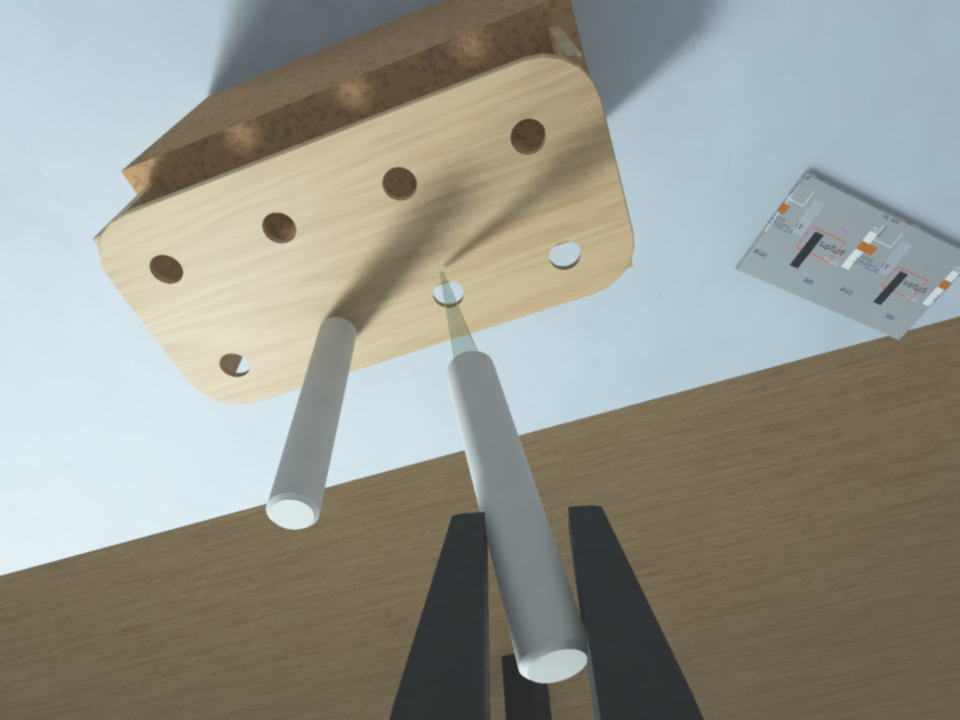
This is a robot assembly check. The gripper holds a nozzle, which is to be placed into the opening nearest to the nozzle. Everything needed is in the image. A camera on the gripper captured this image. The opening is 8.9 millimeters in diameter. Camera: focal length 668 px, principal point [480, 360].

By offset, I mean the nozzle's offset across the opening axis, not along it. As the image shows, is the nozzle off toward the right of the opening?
No

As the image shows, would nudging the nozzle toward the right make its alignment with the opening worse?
No

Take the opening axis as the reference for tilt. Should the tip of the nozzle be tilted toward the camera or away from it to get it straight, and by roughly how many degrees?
Away from the camera, 2°

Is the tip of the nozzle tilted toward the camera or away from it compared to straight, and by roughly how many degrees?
Toward the camera, 2°

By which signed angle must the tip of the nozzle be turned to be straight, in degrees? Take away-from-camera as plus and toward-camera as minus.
+2°

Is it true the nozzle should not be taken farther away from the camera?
No

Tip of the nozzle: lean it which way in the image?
Right

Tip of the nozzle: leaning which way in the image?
Left

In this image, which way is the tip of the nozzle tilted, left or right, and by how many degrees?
Left, 9 degrees
